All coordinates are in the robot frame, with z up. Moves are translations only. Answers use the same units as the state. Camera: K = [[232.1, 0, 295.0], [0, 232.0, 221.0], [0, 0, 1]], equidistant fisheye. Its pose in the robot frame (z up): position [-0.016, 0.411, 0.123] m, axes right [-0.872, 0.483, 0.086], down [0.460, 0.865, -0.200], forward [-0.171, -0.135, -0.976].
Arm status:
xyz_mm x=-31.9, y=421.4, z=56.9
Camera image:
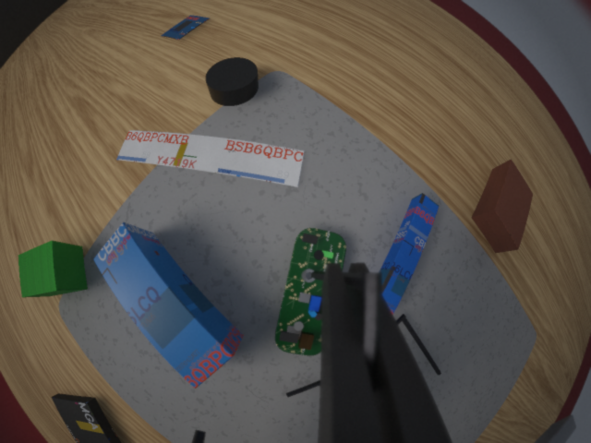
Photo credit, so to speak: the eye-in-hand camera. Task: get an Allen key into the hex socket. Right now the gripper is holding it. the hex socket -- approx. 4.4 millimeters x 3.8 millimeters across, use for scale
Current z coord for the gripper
56.9
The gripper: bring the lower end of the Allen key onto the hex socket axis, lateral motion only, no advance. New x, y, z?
x=-31.4, y=422.2, z=56.9
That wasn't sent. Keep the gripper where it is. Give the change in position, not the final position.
x=0.0, y=0.0, z=0.0
